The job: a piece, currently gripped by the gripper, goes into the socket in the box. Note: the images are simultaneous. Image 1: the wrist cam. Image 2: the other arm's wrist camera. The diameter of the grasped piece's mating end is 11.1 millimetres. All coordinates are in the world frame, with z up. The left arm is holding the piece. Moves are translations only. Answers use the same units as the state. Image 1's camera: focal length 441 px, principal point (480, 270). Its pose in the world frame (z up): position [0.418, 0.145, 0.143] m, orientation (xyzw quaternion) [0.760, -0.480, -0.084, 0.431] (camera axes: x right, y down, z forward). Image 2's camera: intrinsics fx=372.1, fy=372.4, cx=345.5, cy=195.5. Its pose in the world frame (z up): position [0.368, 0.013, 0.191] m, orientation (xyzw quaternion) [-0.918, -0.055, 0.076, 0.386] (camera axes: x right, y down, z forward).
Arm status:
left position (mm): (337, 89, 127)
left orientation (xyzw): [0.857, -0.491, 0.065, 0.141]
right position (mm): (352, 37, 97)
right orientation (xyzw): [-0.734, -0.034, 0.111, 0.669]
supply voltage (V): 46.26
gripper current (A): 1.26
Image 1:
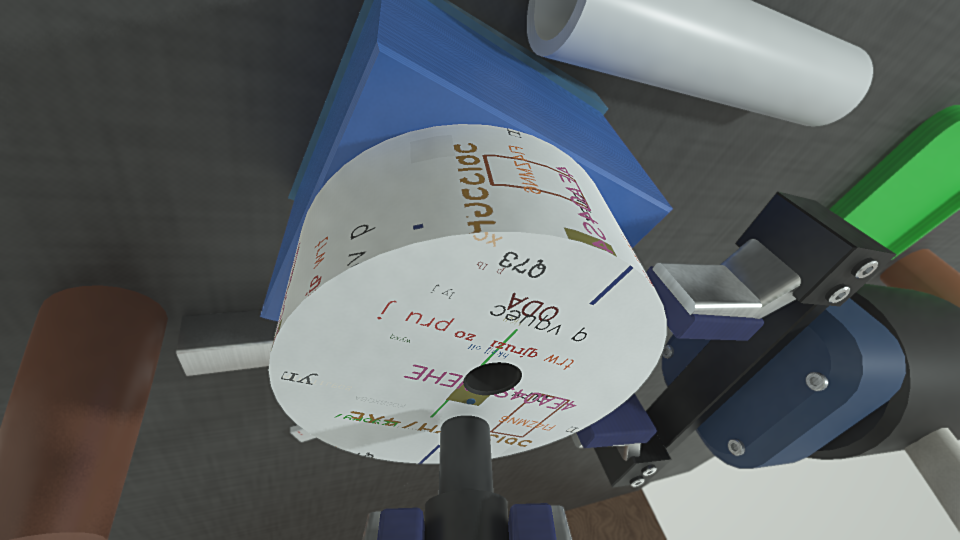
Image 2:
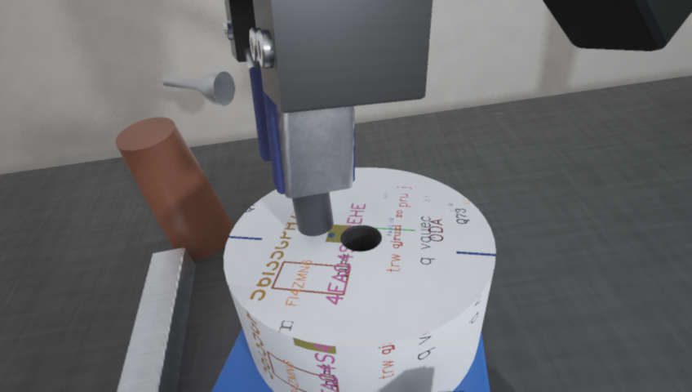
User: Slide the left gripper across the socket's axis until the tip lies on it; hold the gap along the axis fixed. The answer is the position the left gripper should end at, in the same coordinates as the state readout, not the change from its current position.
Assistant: (351, 90, 127)

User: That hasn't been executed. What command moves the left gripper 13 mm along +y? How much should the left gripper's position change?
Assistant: (0, 13, 0)
